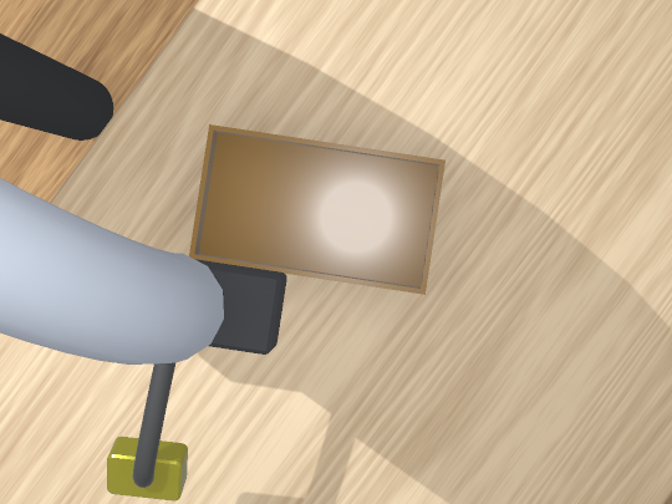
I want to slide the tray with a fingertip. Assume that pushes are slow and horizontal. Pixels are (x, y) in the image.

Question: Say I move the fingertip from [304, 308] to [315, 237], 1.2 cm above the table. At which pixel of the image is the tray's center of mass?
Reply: [318, 209]

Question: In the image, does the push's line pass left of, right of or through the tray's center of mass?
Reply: Through it

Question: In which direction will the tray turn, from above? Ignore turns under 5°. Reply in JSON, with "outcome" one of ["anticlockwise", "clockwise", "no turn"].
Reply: {"outcome": "no turn"}
